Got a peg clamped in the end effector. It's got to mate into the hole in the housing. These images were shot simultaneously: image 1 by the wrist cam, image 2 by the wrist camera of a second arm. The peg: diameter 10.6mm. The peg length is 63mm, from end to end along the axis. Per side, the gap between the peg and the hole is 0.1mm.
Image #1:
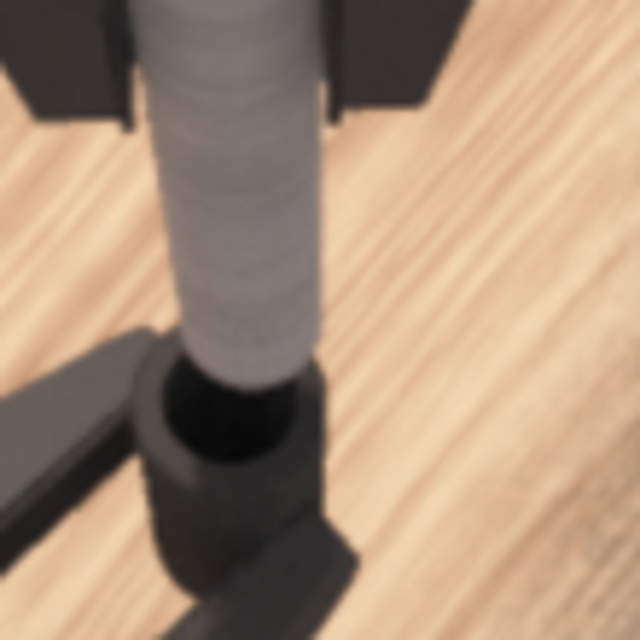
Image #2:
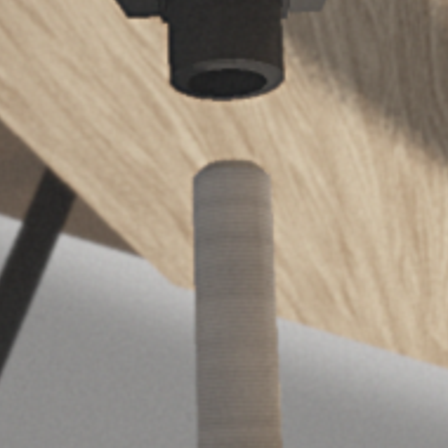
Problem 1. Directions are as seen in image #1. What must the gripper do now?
Move the peg 2.0 mm left and 1.7 mm to the near side. Then push it straight in.
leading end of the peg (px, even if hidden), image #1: (252, 326)
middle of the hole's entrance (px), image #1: (229, 400)
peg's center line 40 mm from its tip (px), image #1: (232, 84)
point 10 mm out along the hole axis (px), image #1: (226, 353)
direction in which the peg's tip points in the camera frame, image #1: [-0.01, 0.24, 0.97]
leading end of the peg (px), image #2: (231, 166)
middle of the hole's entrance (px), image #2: (227, 83)
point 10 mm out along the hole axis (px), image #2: (229, 154)
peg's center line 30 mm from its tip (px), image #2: (238, 394)
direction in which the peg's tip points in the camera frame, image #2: [-0.04, -0.96, 0.27]
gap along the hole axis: 10.9 mm
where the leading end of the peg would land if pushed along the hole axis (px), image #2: (228, 89)
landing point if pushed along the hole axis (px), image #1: (254, 379)
